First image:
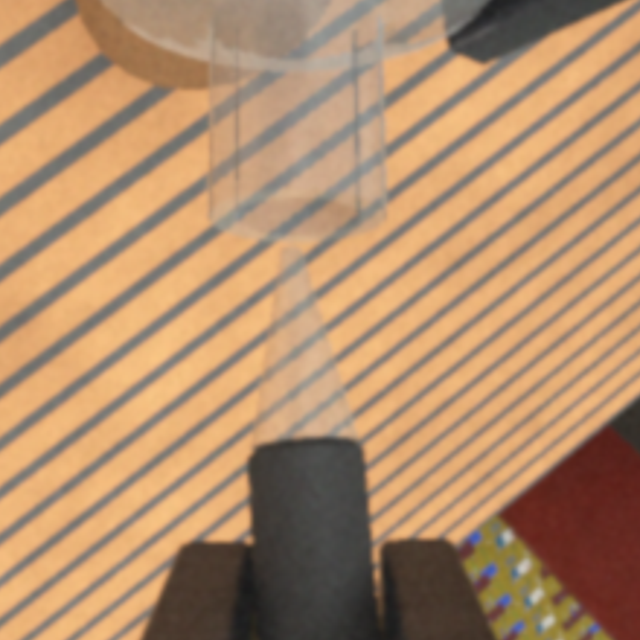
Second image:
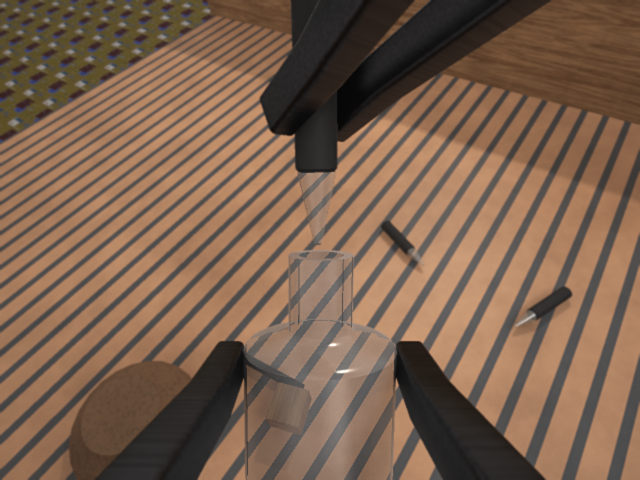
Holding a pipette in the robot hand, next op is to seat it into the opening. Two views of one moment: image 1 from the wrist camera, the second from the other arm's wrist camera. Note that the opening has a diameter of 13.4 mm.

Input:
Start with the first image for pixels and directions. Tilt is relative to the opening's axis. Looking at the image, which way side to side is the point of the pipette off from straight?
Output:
Left

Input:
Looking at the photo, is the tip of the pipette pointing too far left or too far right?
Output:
It's pointing too far left.

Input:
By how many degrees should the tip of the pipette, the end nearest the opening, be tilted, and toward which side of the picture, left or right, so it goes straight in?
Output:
4° to the right

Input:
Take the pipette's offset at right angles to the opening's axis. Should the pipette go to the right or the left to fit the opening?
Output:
It should go to the right.

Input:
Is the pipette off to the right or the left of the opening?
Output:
It's off to the left.

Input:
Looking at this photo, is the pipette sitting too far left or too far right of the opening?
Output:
It's sitting too far left.

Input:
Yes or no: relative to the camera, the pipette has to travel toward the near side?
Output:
Yes

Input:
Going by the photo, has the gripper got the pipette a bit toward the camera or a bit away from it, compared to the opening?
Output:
A bit away from the camera, 2 mm.

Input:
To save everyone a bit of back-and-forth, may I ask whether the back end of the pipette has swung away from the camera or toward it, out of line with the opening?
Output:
Toward

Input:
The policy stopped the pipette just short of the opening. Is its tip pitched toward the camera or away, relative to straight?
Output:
Its tip is pitched away from the camera.
